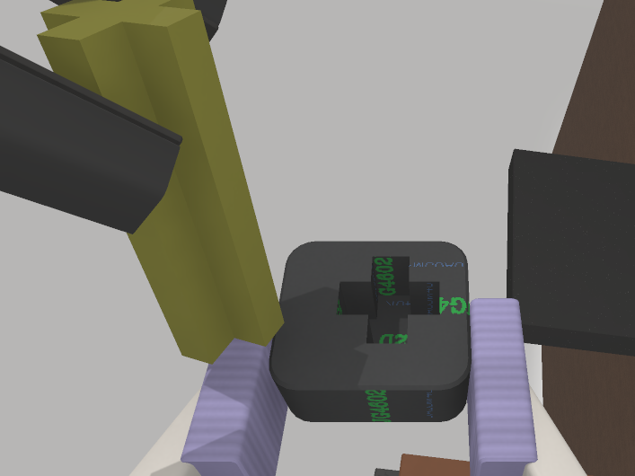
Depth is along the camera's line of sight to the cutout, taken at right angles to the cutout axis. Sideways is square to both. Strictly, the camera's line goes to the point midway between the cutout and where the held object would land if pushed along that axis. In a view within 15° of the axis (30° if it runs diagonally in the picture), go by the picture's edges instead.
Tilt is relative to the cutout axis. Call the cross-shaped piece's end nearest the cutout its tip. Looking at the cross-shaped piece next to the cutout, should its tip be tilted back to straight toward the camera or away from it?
Its tip should be tilted back away from the camera.

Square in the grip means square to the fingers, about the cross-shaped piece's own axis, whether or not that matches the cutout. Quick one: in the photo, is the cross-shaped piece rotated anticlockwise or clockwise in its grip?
It's rotated clockwise in its grip.

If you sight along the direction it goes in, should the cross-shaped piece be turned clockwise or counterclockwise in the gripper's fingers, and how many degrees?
Counterclockwise, 19.5 degrees

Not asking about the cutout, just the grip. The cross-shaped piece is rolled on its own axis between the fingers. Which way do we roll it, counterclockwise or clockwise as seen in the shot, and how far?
Counterclockwise, 19.5°

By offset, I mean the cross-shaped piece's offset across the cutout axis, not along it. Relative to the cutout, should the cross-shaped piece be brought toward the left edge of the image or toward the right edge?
It should be brought toward the right edge.

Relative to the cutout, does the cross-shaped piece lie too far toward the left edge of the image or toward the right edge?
It lies too far toward the left edge.

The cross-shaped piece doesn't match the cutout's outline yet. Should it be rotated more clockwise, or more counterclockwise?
It should be rotated more counterclockwise.

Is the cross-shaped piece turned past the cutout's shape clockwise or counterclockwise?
clockwise
